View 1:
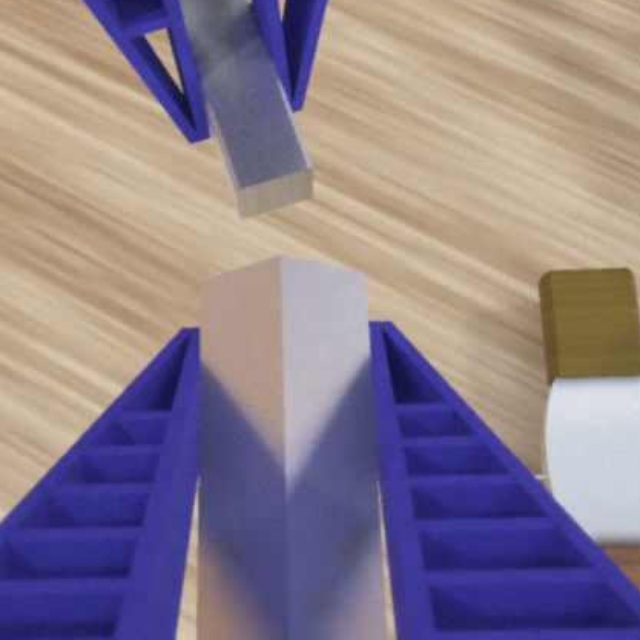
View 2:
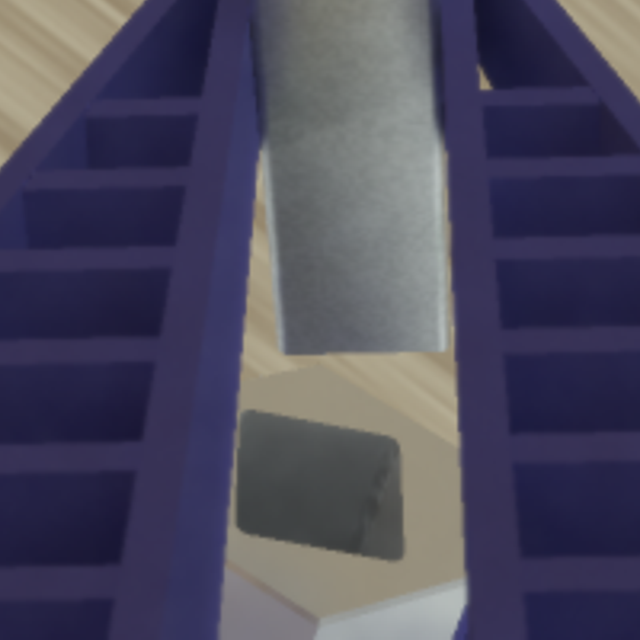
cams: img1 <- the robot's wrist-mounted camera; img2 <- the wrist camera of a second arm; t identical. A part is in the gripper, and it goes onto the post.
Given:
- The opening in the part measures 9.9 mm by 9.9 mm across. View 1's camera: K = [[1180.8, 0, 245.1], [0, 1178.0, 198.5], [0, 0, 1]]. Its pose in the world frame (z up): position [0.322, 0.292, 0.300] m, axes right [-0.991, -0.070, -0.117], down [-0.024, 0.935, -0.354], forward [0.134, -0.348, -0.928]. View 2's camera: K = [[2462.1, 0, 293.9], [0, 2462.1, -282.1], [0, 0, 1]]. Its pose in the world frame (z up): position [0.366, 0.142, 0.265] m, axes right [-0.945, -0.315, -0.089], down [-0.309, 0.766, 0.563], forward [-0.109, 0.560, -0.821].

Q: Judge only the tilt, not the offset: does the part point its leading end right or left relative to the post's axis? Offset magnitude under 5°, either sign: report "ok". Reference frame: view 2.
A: Right
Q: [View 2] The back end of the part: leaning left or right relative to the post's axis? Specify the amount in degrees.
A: Left, 17°
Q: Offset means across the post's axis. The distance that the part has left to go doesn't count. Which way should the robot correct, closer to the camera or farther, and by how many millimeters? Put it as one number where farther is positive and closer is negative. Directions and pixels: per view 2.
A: +2.7 mm
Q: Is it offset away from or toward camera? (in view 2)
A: Toward
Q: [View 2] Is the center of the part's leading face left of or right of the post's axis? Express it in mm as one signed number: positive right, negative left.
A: -3.2
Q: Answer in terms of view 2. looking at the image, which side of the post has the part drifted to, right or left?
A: left
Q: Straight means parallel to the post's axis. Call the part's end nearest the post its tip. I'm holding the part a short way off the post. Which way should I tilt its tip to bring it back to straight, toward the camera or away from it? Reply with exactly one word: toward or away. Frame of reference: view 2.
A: toward
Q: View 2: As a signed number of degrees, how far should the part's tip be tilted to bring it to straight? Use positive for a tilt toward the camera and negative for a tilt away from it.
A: +6°
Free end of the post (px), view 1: (275, 194)
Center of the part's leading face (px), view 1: (284, 293)
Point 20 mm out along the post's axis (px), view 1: (330, 348)
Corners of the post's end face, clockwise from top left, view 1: (235, 191), (313, 166), (313, 197), (240, 220)
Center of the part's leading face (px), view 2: (319, 483)
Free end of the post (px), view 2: (363, 287)
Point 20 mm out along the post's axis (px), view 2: (376, 519)
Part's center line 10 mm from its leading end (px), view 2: (279, 604)
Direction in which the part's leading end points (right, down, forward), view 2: [0.24, -0.86, -0.45]
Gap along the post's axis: 13.0 mm
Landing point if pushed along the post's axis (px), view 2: (308, 328)
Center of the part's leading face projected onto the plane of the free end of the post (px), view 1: (250, 192)
